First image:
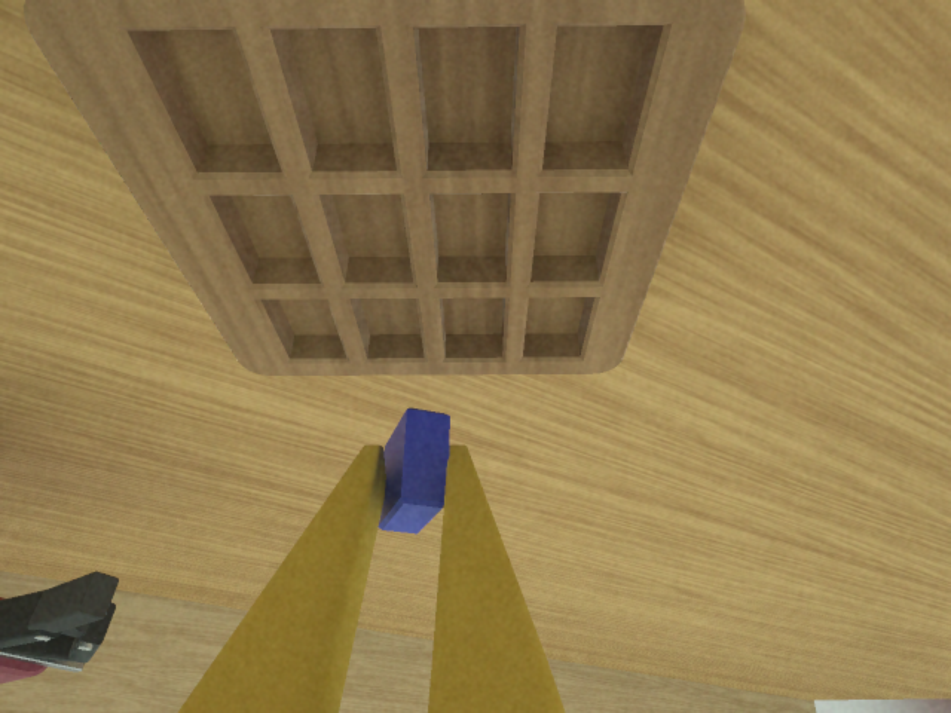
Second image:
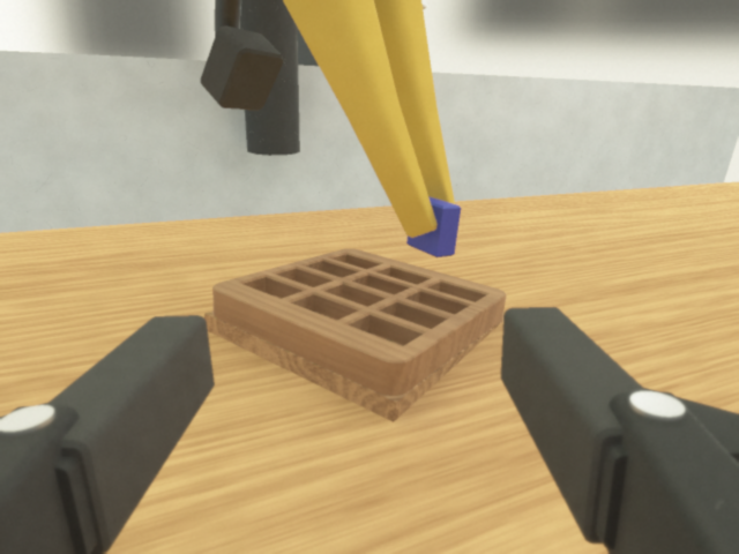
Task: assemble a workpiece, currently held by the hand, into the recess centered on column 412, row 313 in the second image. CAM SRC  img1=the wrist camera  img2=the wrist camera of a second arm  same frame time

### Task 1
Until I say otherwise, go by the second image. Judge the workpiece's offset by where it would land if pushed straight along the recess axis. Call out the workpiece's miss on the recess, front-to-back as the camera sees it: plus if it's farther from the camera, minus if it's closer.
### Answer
+7 mm
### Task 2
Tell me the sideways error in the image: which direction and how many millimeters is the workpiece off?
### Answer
Right, 4 mm
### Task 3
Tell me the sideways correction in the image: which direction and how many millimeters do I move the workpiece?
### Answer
Left, 4 mm
